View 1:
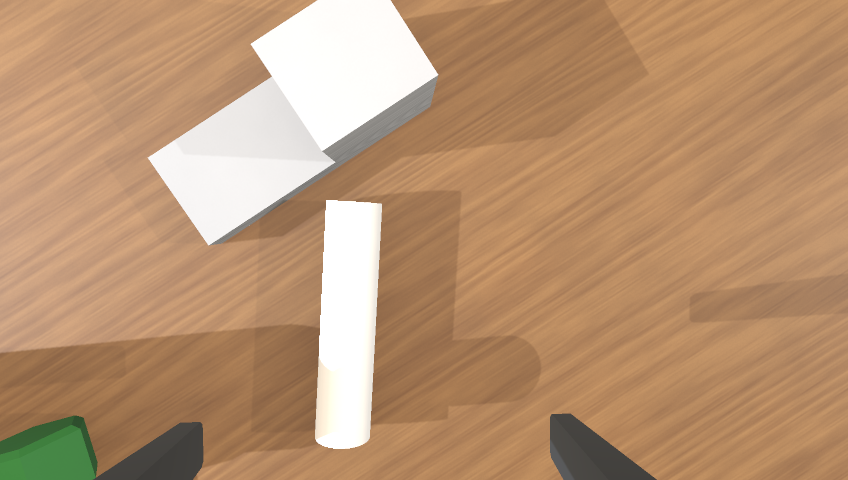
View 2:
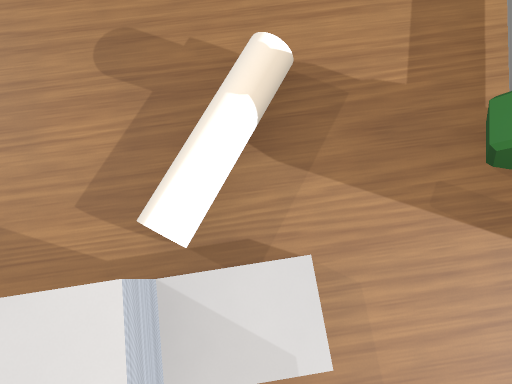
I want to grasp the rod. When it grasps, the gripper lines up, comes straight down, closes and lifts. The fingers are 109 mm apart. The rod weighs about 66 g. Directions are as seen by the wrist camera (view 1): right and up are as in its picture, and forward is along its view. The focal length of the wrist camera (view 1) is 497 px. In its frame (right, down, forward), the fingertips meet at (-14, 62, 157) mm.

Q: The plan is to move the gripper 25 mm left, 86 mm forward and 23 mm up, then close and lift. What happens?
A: It slips out of the fingers as they lift.

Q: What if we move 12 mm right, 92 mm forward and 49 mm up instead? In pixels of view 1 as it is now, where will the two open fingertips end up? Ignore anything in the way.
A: (308, 267) and (526, 264)

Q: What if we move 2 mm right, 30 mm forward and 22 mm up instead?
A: (243, 349) and (534, 345)

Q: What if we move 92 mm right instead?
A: (497, 442) and (835, 433)

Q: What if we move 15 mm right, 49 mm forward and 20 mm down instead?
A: (293, 443) and (556, 436)
